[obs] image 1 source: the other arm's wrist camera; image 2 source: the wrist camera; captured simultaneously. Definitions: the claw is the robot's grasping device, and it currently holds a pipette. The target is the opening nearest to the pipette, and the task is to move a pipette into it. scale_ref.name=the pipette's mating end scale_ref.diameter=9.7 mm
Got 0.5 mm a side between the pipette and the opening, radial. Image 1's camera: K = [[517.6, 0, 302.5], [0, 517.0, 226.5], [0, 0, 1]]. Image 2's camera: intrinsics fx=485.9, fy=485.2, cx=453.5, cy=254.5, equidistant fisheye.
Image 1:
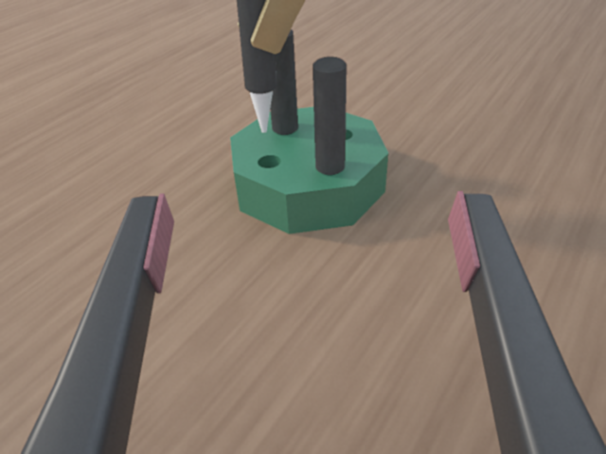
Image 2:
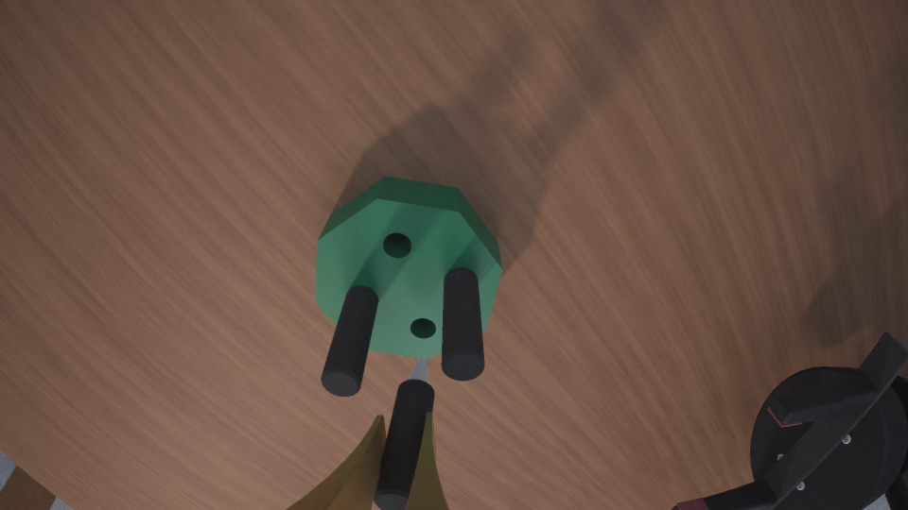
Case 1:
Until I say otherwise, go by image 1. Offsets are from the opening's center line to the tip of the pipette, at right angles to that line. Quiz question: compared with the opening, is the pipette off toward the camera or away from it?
Toward it

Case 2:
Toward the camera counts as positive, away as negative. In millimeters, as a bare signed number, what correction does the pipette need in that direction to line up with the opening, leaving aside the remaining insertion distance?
-0.9

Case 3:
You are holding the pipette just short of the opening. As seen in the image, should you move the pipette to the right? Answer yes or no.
Yes

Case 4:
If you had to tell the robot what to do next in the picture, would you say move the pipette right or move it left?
I'd say move it right.

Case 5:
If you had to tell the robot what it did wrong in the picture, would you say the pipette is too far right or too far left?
I'd say it's too far left.

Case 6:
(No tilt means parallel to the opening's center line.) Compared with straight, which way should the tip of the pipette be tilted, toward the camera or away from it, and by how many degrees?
Away from the camera, 4°
